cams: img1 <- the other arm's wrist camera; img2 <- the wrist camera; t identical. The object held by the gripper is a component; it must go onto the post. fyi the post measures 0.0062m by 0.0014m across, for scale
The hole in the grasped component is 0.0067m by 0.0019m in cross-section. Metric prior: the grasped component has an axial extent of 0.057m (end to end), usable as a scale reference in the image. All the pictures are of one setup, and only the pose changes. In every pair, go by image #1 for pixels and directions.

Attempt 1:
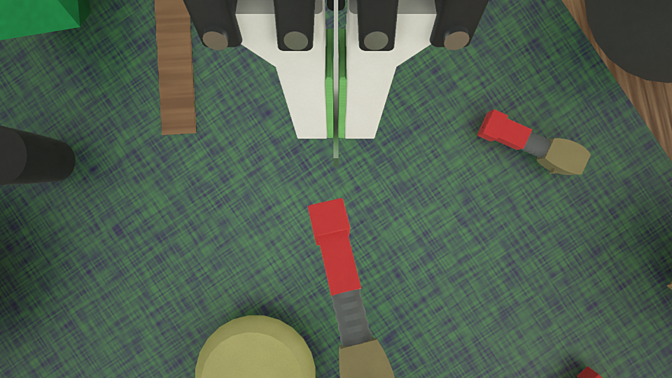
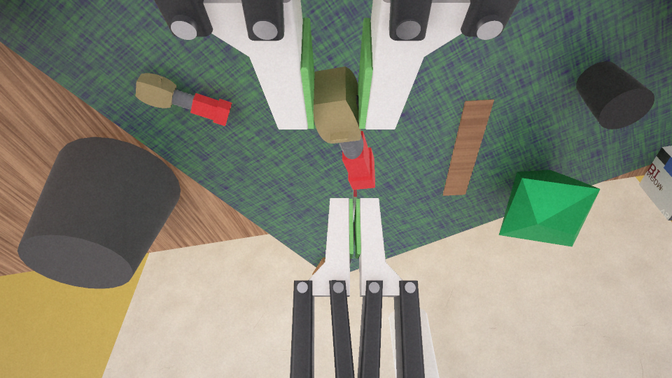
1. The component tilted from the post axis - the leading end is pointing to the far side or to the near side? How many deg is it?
near side, 1°
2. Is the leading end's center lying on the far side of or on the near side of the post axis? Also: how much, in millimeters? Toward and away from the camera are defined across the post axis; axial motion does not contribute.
far side, 2.4 mm
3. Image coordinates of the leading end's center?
[325, 208]
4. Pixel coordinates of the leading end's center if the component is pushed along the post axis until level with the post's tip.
[326, 165]

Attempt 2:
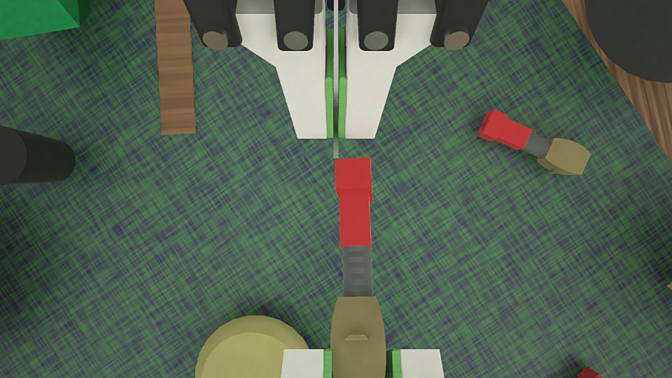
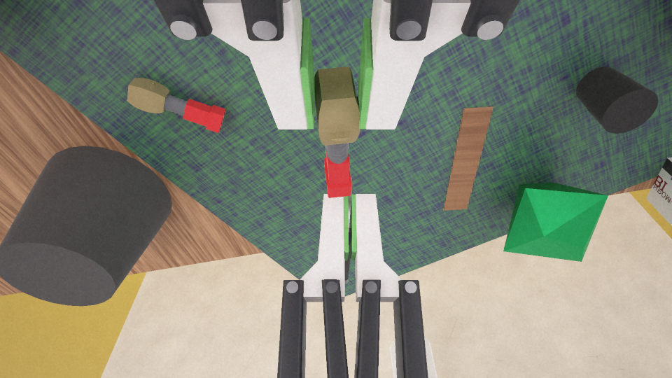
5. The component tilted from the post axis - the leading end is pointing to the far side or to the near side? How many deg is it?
0°
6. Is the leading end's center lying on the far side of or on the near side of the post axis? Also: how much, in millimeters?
far side, 0.3 mm
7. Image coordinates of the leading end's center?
[354, 168]
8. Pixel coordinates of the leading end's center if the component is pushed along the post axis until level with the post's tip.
[354, 162]

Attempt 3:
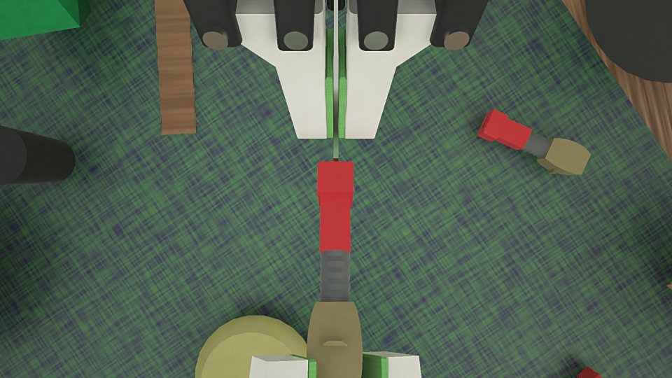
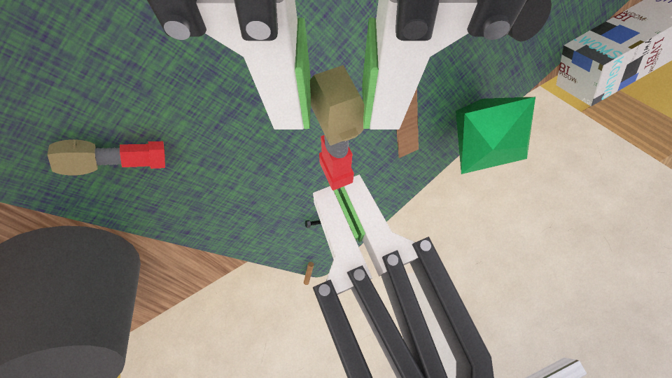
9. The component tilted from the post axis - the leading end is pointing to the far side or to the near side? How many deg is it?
0°
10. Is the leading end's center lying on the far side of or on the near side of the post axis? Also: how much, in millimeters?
near side, 0.2 mm
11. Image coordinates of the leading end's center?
[335, 171]
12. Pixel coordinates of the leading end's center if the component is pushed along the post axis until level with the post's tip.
[335, 162]
